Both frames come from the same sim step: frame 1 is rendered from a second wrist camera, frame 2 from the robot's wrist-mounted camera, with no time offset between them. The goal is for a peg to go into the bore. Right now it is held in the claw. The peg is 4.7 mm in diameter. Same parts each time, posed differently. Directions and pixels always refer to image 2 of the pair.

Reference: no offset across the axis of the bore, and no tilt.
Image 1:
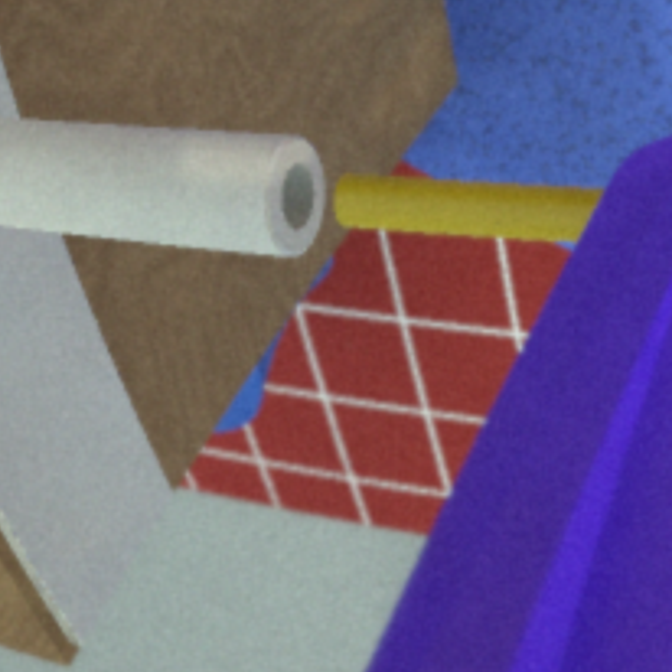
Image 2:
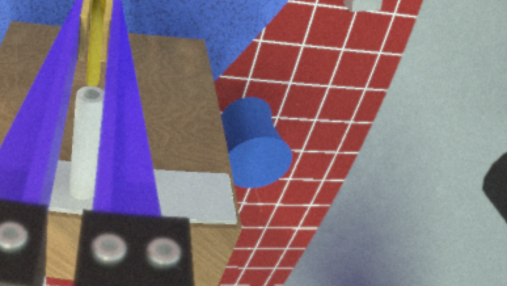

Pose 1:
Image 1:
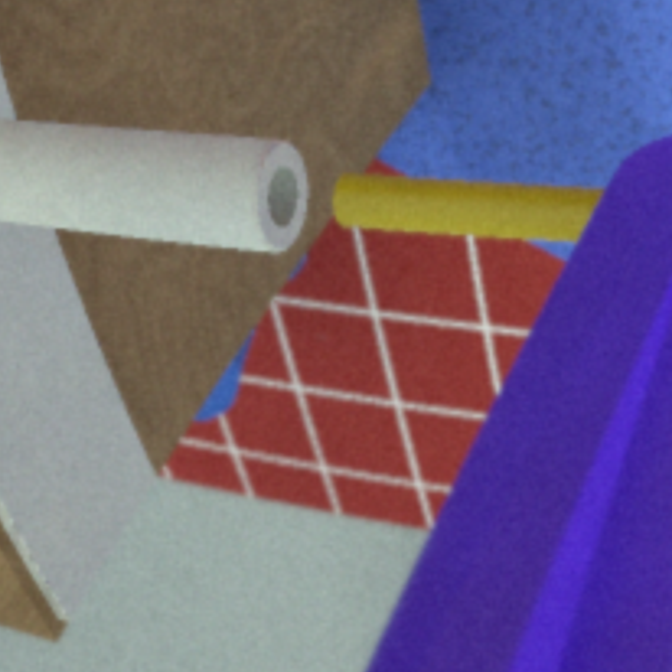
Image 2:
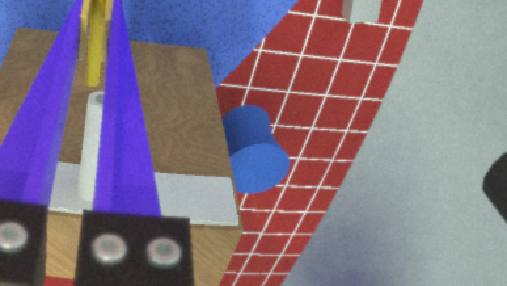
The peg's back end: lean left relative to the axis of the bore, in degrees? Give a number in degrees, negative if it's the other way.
1
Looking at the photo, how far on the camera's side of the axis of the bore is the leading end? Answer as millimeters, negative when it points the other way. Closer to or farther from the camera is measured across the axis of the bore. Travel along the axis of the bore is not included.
6
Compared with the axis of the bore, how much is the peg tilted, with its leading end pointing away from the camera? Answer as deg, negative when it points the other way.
1
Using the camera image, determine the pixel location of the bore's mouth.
(102, 99)
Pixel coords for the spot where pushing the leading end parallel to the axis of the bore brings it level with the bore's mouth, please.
(89, 107)
